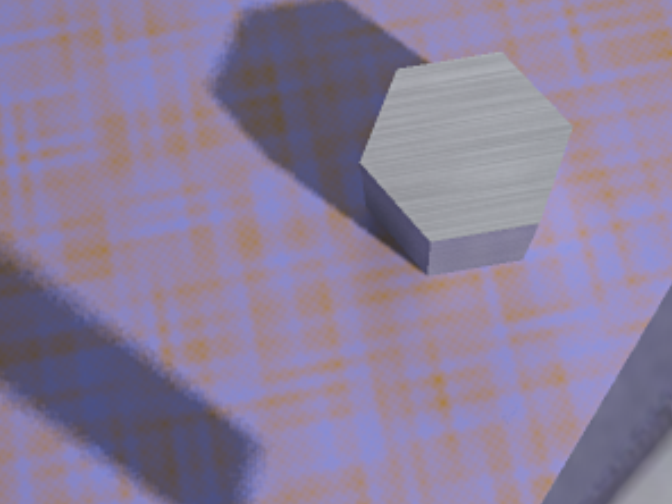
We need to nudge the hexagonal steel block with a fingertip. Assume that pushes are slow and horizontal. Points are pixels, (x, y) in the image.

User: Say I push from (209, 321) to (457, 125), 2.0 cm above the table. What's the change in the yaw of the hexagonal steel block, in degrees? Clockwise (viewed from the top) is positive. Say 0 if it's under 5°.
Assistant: 42
